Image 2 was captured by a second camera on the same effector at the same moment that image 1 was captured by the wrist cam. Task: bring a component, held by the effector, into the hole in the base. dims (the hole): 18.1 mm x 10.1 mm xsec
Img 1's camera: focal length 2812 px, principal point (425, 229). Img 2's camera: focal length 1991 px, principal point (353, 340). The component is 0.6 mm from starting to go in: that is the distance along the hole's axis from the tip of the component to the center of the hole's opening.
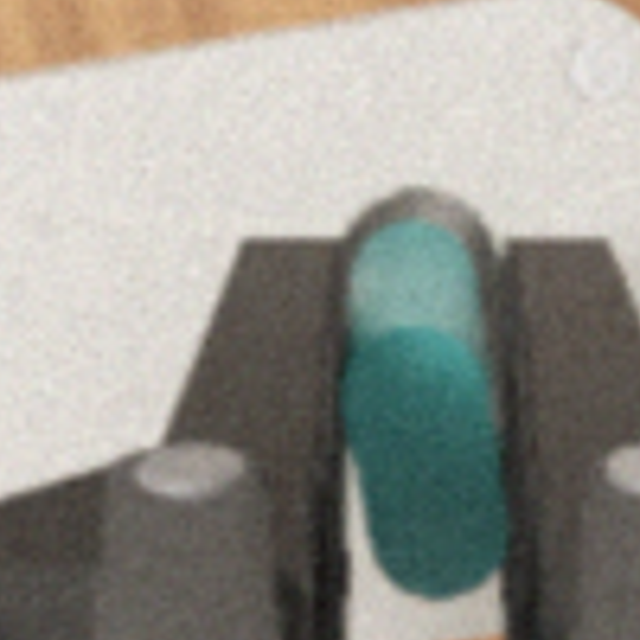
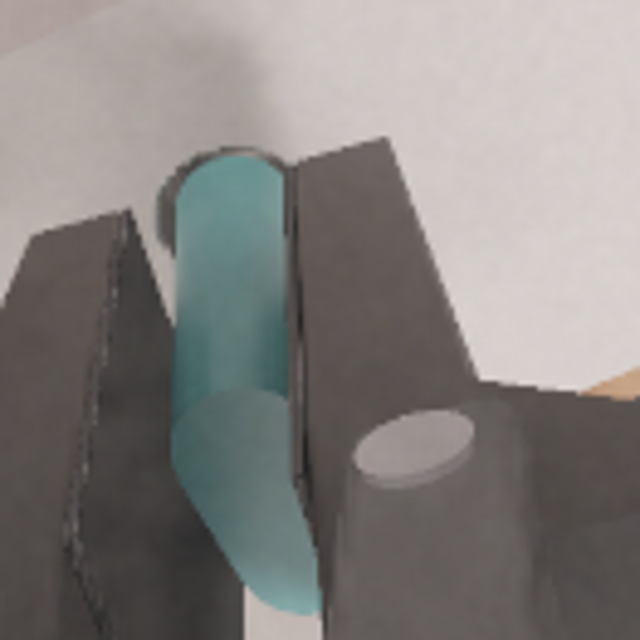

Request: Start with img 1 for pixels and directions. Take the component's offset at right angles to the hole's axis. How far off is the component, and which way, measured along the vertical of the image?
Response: 0.7 mm toward the bottom
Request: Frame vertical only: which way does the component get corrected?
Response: Toward the top
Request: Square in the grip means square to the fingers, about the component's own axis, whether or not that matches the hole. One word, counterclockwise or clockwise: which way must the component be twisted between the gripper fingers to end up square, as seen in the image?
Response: clockwise
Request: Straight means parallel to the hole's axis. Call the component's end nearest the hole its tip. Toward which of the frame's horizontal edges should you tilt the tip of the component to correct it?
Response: Toward the bottom edge
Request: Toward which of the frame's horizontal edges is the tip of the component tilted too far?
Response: Toward the top edge
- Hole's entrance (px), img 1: (429, 326)
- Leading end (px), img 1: (423, 339)
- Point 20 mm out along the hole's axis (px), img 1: (430, 384)
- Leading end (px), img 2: (263, 258)
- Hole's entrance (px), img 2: (261, 263)
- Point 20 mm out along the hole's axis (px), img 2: (276, 443)
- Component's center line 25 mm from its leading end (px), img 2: (274, 468)
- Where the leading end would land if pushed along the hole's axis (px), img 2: (262, 252)
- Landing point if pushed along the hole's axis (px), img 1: (423, 338)
